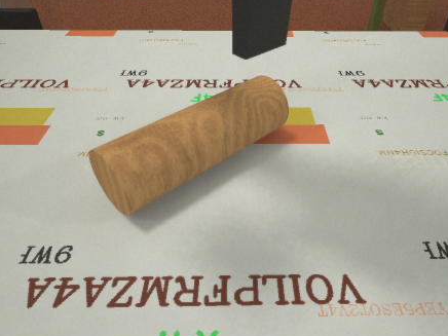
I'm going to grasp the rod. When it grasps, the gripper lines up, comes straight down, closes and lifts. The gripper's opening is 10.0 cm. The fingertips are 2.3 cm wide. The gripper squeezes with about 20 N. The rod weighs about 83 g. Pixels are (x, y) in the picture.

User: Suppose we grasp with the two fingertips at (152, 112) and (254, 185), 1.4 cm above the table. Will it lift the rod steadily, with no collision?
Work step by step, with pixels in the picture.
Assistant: Way in: clear.
The fingers overlap it by 2.4 cm from their tips.
Width at the pads: 3.8 cm
Once gripped, the pads press on it head-on.
Weight: about 83 g
Center of mass: (199, 137), 0.2 cm horizontally from the middle of where it's gripped
The pads can hold that.
Answer: Yes.
